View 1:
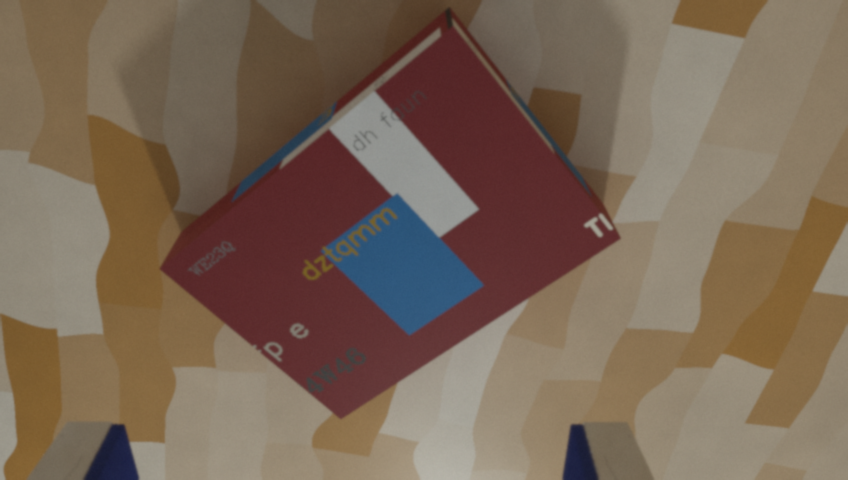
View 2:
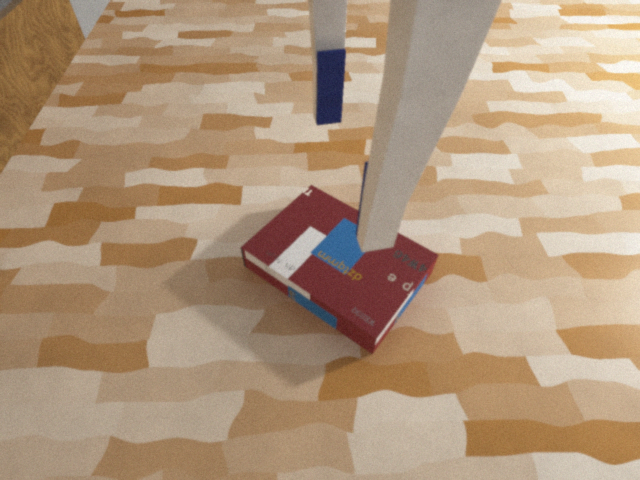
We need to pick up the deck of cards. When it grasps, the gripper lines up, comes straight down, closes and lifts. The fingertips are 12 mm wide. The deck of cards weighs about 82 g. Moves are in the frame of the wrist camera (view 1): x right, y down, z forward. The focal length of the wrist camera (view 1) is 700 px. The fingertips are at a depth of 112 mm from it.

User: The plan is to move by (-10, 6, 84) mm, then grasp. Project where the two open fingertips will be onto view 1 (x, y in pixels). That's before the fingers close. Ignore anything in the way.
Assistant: (220, 381) and (467, 381)

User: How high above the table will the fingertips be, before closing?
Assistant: 10 mm

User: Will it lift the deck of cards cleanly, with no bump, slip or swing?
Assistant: No
